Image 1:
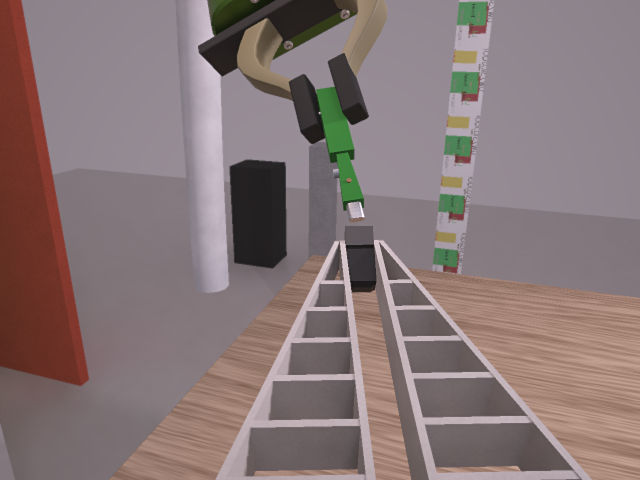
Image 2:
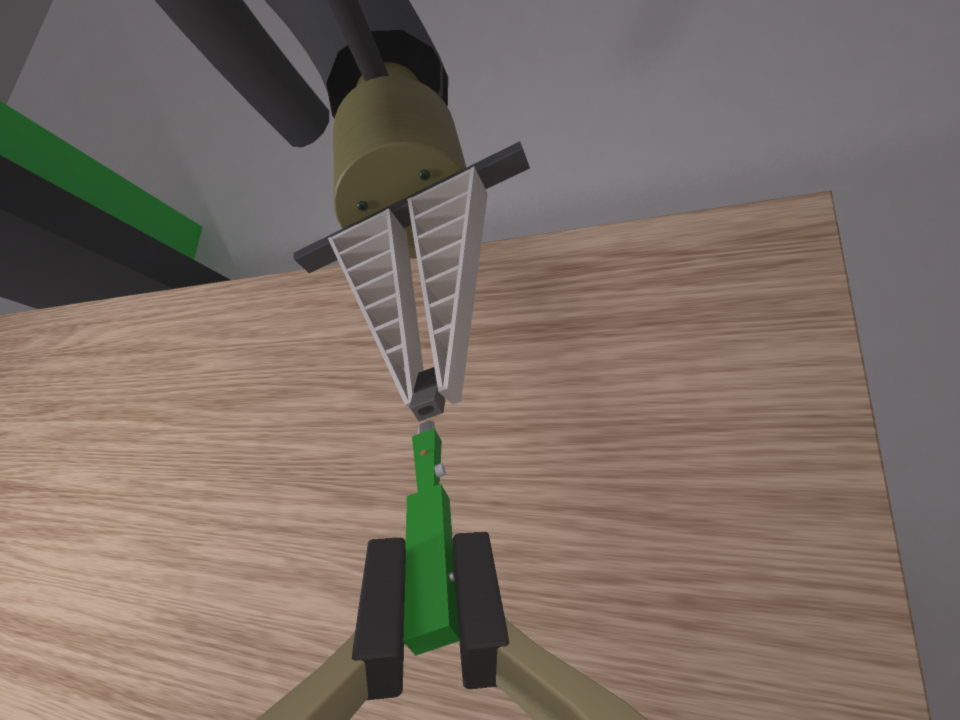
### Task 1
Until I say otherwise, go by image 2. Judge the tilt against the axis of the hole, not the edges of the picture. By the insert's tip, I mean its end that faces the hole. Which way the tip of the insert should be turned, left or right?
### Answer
It should be turned to the right.
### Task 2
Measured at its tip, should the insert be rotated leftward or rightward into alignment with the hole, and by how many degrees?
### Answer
Rightward, 8°
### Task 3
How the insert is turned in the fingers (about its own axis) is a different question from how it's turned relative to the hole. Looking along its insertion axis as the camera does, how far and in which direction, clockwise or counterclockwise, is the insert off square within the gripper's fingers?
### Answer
It's 23° counterclockwise off square in the fingers.
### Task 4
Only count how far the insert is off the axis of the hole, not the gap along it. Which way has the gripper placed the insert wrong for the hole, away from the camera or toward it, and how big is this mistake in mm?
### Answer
Away from the camera, 1.3 mm.
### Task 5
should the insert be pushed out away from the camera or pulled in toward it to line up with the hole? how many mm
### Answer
pulled in toward the camera, 1.3 mm
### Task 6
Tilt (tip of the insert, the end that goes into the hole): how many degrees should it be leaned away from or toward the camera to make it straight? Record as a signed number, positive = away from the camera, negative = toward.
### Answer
-3°
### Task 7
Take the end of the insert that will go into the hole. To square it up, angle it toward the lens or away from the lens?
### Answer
Toward the lens
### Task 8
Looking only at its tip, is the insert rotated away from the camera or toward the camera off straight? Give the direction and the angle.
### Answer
Away from the camera, 3°
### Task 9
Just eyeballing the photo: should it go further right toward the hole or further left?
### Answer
It should go further left.
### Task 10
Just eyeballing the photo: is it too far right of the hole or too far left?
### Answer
It's too far right.
